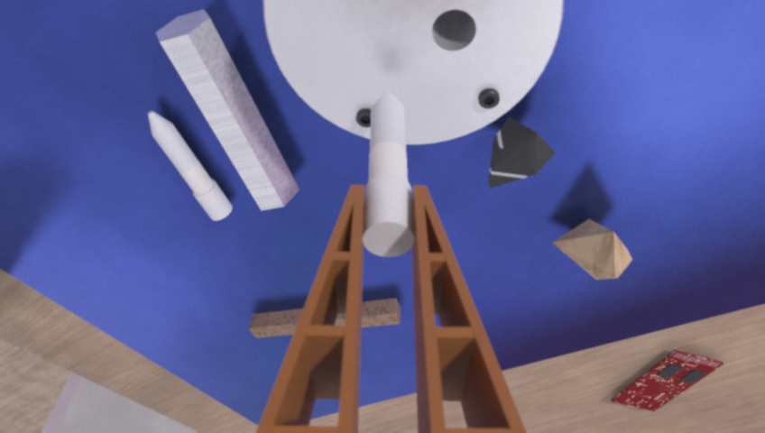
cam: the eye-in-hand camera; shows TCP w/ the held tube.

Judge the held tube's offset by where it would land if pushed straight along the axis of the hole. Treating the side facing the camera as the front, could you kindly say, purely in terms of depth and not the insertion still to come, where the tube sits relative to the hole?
Behind it
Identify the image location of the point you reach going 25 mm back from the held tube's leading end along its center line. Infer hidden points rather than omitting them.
[387, 155]
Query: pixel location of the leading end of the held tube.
[387, 95]
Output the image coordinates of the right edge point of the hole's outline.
[476, 30]
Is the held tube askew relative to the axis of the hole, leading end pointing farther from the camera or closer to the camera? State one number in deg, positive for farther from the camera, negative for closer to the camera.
0
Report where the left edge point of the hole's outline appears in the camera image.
[431, 30]
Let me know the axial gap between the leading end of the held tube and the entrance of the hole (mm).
7.1
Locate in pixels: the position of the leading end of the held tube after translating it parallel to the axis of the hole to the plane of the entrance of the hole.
[389, 81]
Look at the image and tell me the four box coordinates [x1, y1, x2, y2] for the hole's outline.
[431, 9, 476, 50]
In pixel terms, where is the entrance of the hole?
[453, 30]
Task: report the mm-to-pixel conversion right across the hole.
4.0
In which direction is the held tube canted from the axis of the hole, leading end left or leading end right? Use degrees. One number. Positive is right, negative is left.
-3
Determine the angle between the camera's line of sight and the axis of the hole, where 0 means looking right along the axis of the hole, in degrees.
27
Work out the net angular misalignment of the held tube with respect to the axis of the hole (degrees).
3
